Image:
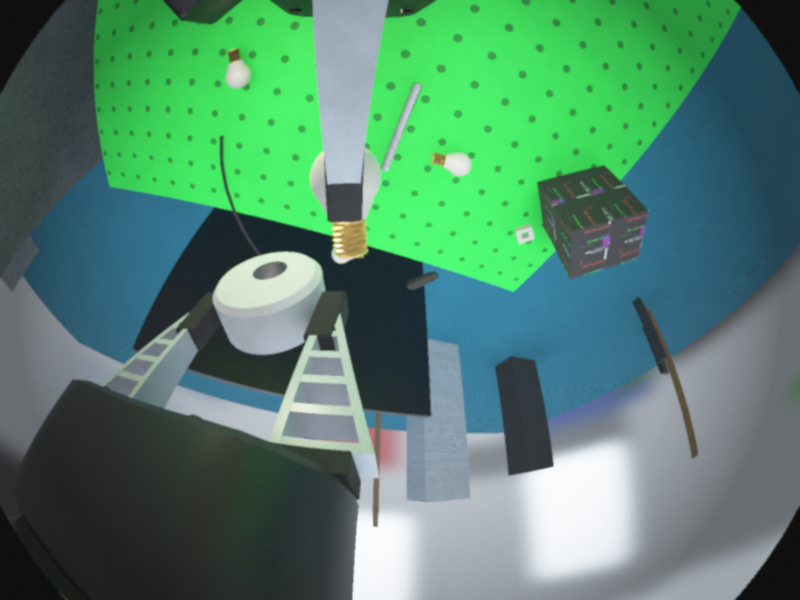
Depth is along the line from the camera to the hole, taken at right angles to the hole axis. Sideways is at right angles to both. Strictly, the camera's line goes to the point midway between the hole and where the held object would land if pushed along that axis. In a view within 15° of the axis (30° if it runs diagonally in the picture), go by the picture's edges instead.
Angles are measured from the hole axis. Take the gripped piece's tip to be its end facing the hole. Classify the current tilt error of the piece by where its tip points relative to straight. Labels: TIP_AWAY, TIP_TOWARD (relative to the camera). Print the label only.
TIP_TOWARD
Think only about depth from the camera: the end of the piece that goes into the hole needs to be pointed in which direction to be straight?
Away from the camera
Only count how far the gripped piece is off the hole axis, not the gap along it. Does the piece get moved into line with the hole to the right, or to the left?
left
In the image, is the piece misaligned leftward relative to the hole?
No
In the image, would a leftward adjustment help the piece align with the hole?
Yes
